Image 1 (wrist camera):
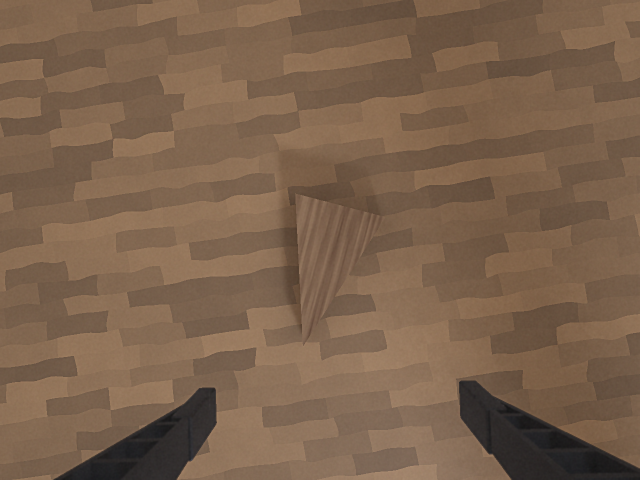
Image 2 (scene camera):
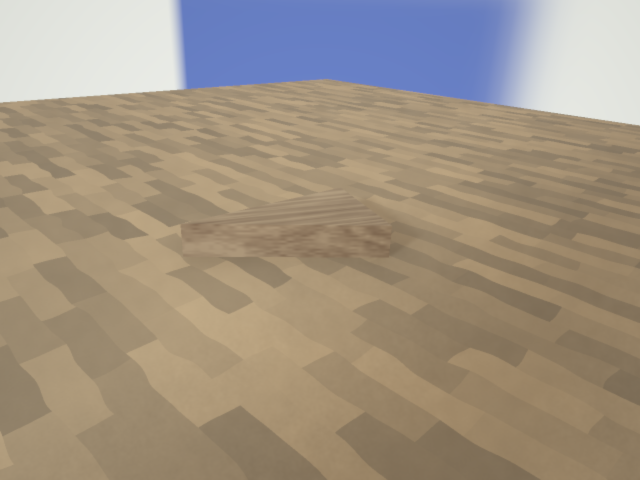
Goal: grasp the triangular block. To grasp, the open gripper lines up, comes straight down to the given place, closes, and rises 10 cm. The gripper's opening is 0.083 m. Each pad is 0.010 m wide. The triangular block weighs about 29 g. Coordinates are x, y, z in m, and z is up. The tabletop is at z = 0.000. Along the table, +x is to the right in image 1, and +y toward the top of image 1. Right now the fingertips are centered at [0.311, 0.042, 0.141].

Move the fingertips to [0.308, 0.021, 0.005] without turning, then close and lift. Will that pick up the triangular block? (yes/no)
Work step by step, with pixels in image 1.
Open fingertips: [268, 362] and [391, 358]
Their height above the table: 0.005 m
Way in: clear.
Between the pads: nothing. They close 0.007 m to the side of it.
Answer: no
